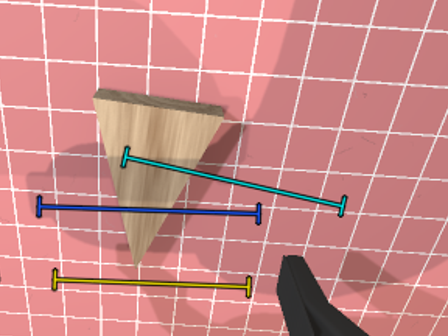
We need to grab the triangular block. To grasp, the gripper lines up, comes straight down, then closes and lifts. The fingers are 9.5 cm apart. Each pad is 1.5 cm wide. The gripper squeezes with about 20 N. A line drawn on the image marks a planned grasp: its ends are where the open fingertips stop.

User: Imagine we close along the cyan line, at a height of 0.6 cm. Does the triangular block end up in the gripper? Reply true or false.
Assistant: false
